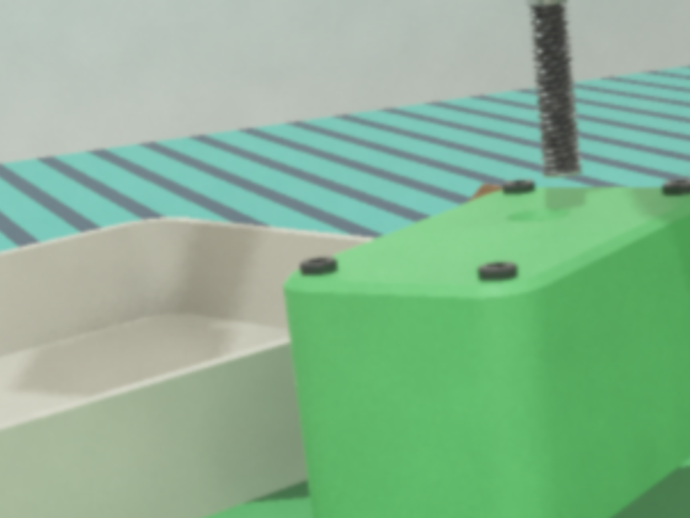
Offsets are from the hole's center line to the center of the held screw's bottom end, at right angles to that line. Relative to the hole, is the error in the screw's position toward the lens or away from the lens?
Away from the lens
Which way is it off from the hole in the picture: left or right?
Right
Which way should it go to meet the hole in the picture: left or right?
Left
